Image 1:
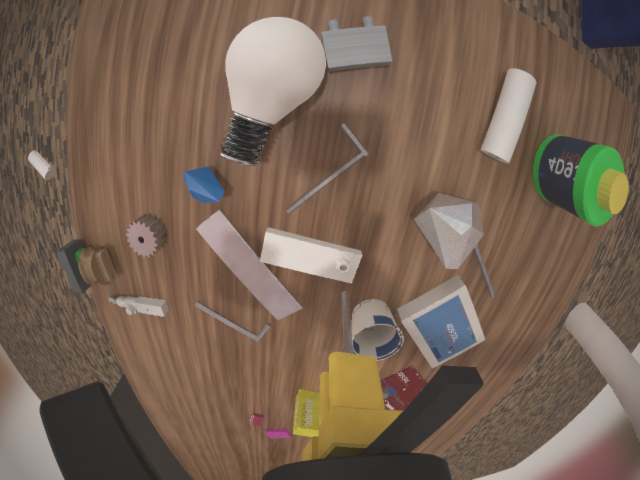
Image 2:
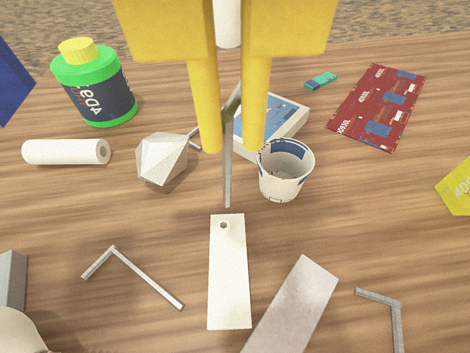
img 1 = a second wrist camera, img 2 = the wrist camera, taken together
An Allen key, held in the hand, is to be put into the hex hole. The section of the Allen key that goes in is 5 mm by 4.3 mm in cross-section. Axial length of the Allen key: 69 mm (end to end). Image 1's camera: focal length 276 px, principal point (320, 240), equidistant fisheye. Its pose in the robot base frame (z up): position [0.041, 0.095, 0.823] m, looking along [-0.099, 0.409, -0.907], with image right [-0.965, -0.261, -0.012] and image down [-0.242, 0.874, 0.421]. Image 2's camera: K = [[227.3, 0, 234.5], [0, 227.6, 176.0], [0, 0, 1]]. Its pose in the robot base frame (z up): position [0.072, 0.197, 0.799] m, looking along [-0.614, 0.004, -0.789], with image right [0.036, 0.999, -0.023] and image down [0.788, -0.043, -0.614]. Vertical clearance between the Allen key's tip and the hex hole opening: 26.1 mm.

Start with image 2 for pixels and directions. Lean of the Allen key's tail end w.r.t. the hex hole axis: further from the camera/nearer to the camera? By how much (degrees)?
Nearer, 1 deg
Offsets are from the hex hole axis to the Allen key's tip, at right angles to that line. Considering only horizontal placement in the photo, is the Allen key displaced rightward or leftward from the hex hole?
It's displaced rightward.
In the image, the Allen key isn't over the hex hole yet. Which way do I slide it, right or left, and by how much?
Left, 3.8 mm
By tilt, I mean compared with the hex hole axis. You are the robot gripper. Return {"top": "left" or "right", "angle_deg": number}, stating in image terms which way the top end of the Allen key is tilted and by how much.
{"top": "right", "angle_deg": 3}
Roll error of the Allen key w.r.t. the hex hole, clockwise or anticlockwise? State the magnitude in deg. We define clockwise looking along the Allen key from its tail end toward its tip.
Can't tell exactly from this view: probably between 40 deg clockwise and 5 deg clockwise. I'd look again from closer, or from another side.
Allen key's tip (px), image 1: (344, 293)
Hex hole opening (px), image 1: (343, 267)
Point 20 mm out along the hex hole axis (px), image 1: (345, 283)
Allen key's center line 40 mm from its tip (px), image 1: (347, 340)
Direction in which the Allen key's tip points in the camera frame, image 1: [0.03, -0.47, 0.88]
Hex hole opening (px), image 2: (223, 225)
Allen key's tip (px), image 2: (227, 204)
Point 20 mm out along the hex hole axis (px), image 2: (221, 210)
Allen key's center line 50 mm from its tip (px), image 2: (227, 145)
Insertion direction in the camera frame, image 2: [0.02, 0.61, 0.79]
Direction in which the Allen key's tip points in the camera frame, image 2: [-0.03, 0.61, 0.79]
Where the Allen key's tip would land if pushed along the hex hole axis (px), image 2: (228, 223)
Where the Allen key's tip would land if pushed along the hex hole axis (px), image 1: (342, 272)
